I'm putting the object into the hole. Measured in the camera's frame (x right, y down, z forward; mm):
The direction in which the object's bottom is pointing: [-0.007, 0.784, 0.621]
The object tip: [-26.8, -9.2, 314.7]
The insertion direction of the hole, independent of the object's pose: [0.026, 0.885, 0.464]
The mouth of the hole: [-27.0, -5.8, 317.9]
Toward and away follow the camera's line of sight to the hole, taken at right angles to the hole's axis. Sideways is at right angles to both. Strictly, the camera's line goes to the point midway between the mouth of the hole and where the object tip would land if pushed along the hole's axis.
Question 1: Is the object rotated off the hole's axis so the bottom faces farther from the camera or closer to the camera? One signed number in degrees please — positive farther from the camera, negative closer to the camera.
11
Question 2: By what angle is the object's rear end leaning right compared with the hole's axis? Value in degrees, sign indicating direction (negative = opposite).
1
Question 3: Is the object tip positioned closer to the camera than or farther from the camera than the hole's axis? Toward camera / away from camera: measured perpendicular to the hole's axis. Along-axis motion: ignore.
Closer
